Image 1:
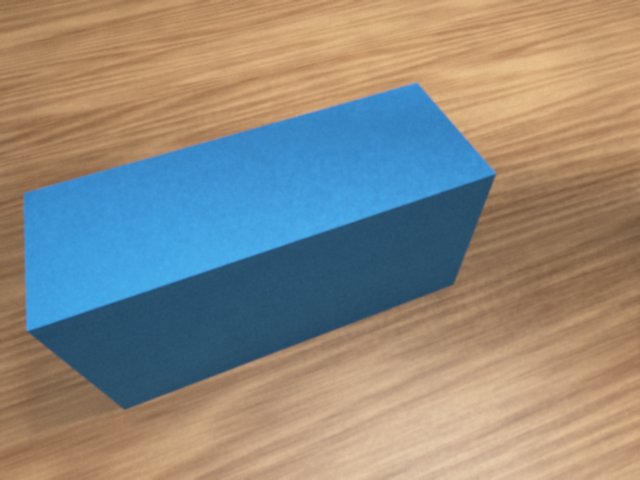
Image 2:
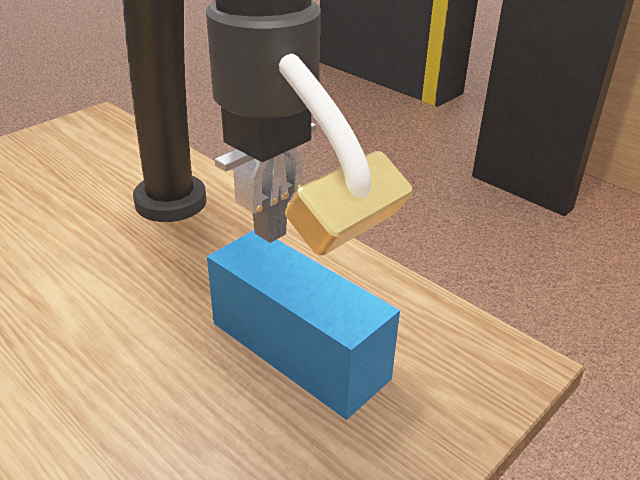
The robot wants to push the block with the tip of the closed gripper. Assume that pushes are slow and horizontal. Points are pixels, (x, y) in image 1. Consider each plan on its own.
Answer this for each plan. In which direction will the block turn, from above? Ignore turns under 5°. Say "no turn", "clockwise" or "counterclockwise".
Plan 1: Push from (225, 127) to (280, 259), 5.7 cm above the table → no turn
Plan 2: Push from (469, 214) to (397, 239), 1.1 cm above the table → no turn
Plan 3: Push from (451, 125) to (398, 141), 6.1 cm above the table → no turn
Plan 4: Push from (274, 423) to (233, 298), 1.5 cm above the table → clockwise
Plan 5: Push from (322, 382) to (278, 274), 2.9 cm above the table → no turn
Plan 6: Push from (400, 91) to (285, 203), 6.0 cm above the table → clockwise
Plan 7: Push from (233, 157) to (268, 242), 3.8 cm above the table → no turn
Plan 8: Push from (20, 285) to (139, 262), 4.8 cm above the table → no turn
